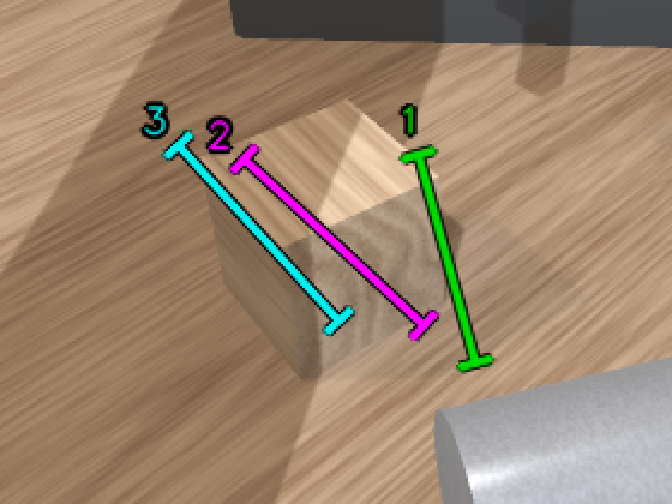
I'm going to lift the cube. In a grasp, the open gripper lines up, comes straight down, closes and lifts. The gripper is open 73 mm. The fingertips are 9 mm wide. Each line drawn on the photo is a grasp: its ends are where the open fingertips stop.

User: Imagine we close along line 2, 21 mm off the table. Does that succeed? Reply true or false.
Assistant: true
